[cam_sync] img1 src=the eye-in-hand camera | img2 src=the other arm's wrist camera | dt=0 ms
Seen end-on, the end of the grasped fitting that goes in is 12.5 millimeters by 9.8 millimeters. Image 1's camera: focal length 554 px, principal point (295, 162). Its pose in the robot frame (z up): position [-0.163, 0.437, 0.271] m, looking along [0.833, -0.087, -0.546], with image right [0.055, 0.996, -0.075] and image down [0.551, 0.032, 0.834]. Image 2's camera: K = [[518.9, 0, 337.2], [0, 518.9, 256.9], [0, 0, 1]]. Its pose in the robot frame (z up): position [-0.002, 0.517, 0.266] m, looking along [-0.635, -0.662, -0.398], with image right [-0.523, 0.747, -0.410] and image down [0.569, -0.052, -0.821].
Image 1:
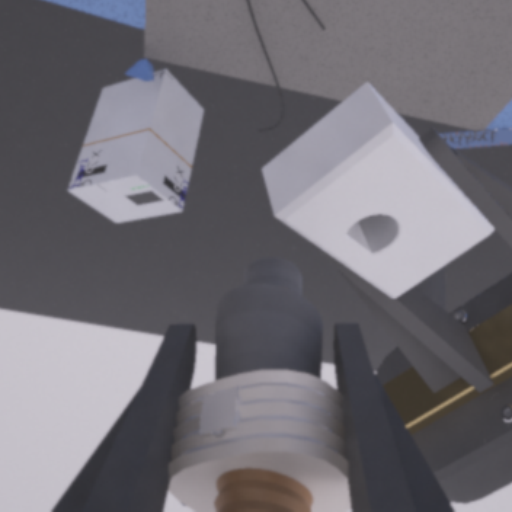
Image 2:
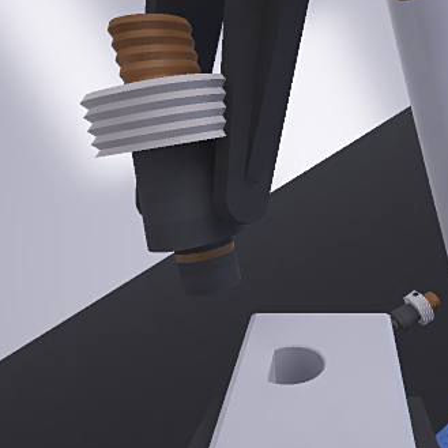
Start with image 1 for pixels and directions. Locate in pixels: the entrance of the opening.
(372, 235)

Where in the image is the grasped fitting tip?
(271, 276)

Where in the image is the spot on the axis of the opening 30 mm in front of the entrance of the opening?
(423, 350)

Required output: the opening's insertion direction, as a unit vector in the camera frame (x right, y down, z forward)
[-0.21, -0.61, 0.77]

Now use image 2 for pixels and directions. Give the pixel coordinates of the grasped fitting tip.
(212, 286)

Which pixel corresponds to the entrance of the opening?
(290, 363)

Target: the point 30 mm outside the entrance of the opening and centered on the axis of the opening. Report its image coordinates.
(284, 210)

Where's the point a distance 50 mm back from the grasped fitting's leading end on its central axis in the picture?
(153, 38)

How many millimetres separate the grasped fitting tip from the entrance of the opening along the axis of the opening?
8 mm

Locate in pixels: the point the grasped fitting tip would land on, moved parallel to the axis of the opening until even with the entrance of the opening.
(215, 319)

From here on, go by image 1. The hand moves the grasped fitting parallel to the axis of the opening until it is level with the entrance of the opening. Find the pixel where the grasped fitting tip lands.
(264, 248)

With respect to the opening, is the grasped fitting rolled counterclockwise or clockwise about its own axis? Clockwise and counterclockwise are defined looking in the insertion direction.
clockwise

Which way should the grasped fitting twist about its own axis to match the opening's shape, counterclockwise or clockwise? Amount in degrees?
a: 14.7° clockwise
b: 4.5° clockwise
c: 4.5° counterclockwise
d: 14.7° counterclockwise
d

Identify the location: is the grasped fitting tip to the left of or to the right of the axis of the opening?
left

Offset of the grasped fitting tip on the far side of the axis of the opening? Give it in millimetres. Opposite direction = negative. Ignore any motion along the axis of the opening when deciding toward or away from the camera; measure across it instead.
-8

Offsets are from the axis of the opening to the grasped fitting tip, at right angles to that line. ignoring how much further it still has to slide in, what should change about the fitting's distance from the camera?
make it farther

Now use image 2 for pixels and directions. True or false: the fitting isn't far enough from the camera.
False
